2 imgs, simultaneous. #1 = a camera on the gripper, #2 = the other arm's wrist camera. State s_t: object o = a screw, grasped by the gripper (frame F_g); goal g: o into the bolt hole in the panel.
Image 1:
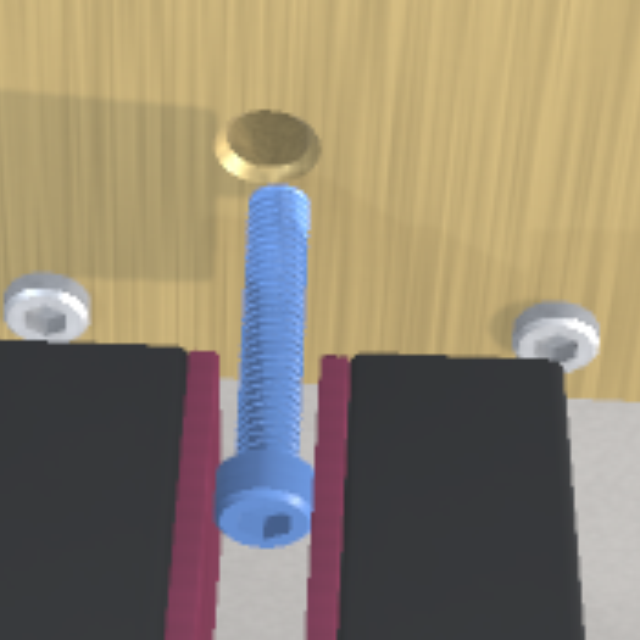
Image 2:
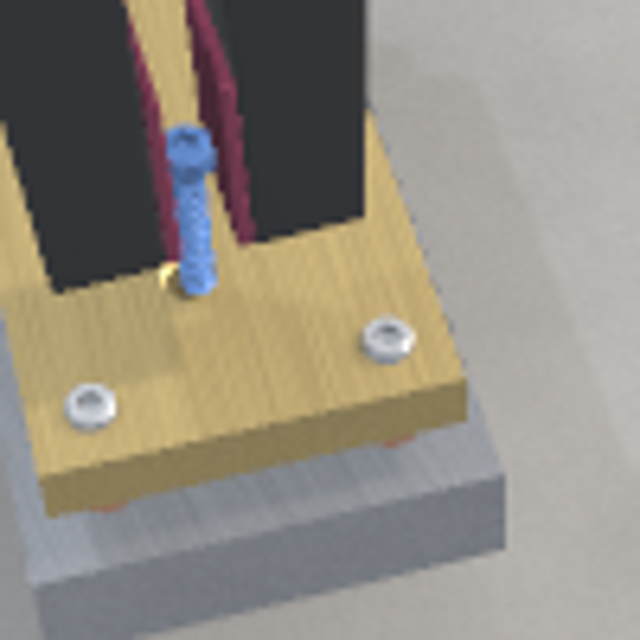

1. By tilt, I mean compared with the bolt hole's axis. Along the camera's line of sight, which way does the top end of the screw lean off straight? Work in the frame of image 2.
Toward the camera

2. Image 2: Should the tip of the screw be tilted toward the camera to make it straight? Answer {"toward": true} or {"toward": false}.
{"toward": true}

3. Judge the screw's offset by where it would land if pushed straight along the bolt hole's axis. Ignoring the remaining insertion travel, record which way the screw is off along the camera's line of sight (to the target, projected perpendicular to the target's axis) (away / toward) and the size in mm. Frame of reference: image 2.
Toward, 2.1 mm

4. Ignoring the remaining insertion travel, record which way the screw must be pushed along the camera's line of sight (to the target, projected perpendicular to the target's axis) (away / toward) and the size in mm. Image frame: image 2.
Away, 2.1 mm

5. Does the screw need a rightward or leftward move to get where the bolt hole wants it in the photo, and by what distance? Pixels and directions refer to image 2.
Leftward, 0.9 mm

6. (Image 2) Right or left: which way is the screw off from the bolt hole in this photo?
It's off to the right.
